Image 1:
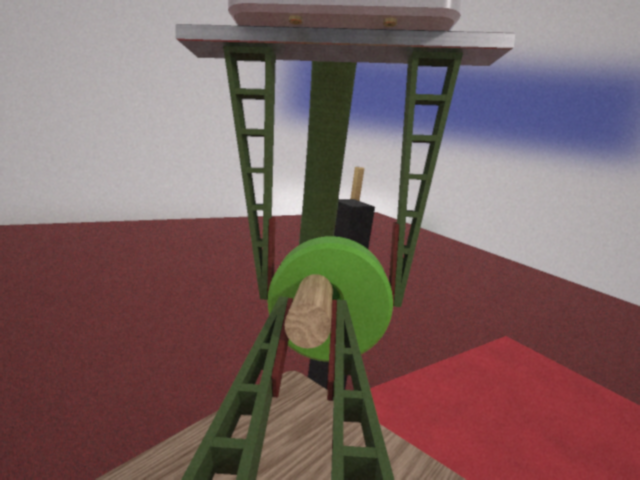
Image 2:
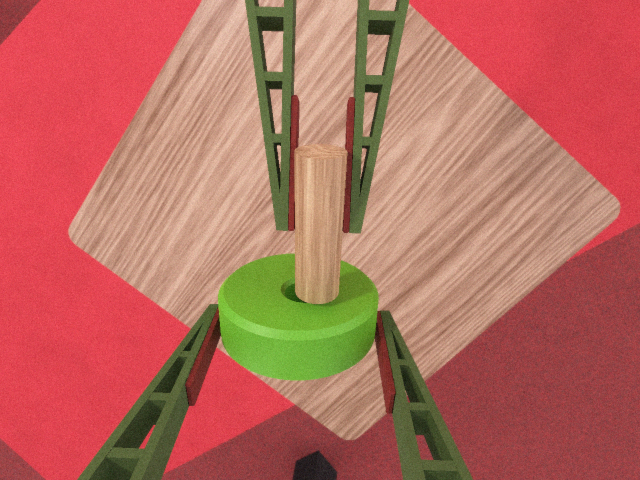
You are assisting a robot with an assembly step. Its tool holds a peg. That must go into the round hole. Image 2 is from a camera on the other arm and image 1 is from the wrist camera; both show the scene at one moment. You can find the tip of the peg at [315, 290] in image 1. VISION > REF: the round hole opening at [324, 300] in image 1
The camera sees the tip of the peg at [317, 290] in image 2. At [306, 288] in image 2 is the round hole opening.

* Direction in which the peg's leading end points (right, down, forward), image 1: [0.04, -0.11, 0.99]
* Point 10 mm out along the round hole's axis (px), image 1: [323, 309]
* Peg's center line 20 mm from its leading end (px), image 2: [318, 234]
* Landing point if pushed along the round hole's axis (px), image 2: [316, 297]
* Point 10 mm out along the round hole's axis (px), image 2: [306, 261]
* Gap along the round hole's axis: 2.6 mm
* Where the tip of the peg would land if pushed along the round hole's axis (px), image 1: [315, 288]
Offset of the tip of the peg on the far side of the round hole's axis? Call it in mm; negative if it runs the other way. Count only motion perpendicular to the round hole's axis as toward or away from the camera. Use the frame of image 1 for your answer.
-4.7
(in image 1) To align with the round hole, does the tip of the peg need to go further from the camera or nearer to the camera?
Further
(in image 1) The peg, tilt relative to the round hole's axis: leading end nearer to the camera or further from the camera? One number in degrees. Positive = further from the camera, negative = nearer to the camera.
5
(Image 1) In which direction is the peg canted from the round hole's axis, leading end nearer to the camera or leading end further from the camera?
Further
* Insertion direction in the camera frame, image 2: [-0.03, 0.91, 0.40]
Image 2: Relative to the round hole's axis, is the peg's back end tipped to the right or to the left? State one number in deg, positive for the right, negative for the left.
0
